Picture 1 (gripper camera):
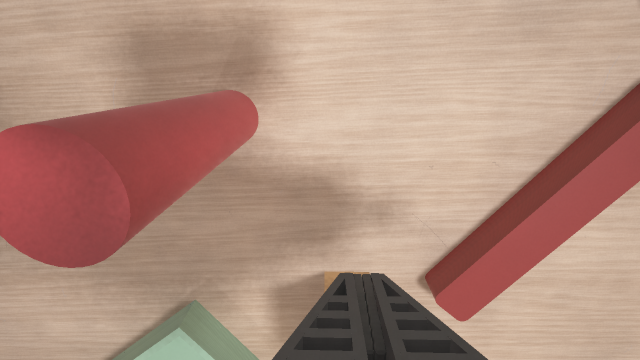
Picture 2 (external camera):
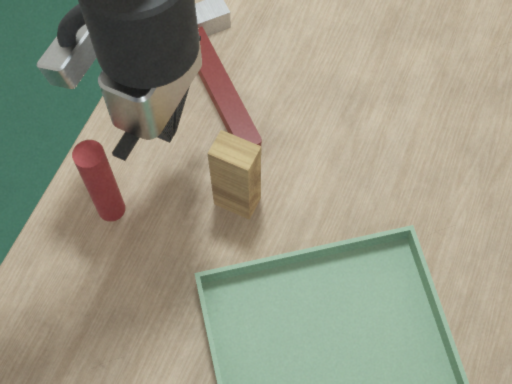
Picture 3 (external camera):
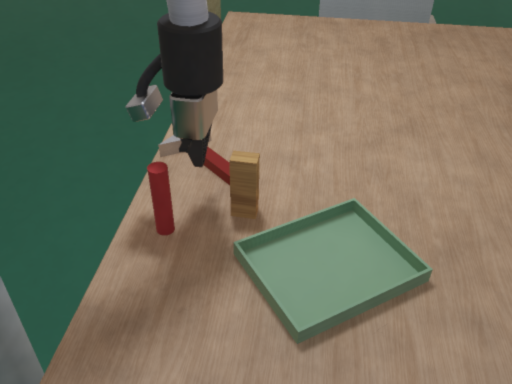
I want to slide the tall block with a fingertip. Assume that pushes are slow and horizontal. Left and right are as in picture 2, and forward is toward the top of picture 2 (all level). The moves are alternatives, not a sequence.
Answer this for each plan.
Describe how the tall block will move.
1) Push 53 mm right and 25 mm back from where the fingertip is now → It starts to tip over.
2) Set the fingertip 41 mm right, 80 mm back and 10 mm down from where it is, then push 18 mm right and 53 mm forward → It starts to tip over.
